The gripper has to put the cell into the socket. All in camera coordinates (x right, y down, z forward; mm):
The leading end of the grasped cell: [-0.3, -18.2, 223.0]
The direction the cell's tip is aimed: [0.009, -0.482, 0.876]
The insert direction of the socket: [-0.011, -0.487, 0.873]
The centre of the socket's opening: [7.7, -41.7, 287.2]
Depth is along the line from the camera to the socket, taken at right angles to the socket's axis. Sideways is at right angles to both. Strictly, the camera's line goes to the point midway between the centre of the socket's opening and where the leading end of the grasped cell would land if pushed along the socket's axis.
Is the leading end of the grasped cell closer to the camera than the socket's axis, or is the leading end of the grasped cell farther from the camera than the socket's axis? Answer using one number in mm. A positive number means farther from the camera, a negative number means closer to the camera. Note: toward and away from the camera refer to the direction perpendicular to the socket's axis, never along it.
-11

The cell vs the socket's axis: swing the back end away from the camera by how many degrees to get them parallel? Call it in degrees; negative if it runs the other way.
0

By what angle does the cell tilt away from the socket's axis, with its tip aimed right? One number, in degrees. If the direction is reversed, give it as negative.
+1

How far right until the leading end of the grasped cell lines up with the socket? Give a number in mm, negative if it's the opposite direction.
+8
